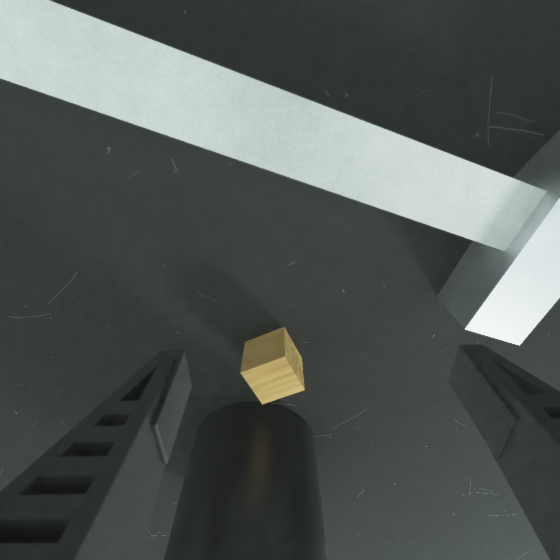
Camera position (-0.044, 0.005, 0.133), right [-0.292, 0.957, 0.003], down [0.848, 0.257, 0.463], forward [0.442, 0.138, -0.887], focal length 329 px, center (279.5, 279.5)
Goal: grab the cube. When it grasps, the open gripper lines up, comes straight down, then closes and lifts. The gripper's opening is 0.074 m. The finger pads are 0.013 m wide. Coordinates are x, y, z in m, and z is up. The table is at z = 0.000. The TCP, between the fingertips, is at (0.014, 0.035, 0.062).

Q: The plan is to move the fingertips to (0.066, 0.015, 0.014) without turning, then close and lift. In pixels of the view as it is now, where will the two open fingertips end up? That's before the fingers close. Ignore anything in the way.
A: (152, 369) and (309, 366)

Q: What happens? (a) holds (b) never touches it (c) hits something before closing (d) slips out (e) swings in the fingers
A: a

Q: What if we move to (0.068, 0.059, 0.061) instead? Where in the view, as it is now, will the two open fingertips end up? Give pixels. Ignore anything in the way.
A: (229, 490) and (432, 486)
